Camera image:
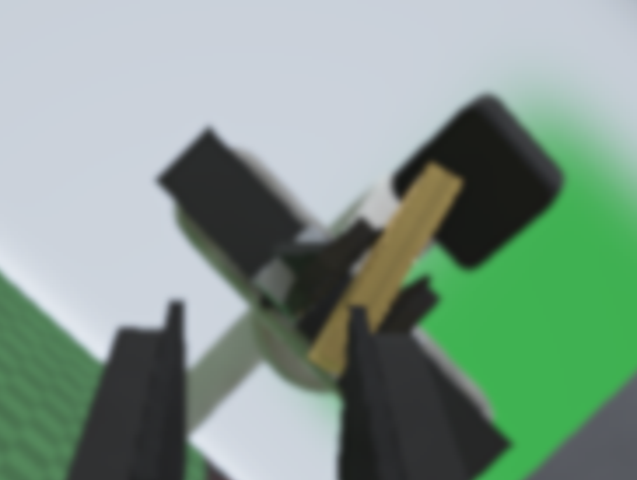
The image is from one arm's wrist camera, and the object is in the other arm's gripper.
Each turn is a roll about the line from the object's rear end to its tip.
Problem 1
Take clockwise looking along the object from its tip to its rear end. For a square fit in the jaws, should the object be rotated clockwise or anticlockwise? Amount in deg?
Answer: Clockwise, 15.5°
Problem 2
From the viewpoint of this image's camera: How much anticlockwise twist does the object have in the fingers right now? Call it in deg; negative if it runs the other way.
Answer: 15.5
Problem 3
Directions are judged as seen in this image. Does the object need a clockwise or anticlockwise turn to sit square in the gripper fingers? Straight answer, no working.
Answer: Clockwise
